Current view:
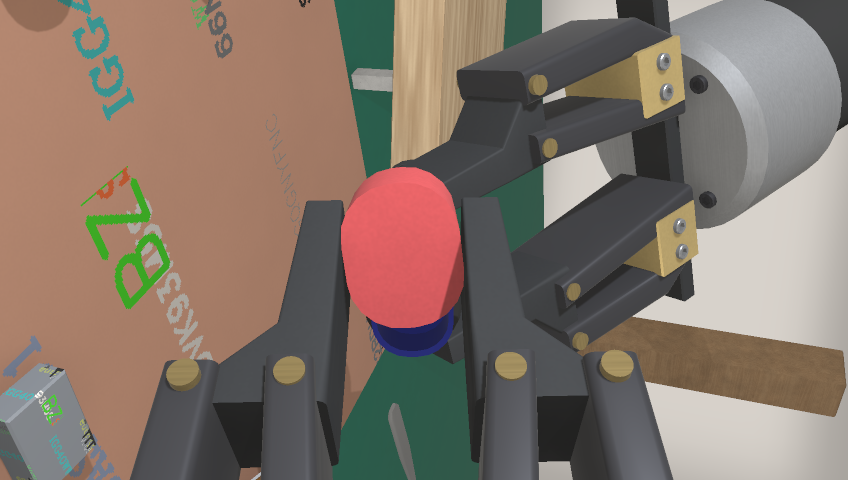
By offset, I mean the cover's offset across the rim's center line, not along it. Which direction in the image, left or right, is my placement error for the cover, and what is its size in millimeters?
Left, 2.2 mm
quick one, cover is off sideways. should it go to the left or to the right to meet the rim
to the right
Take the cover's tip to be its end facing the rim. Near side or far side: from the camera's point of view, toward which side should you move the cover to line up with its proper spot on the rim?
Far side
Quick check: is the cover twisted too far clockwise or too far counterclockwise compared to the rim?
counterclockwise
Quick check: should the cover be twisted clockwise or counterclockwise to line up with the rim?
clockwise
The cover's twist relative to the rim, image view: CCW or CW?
CCW
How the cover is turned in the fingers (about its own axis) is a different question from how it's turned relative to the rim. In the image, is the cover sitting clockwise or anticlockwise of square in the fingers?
anticlockwise
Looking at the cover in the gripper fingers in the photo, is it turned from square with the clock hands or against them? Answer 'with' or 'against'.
against
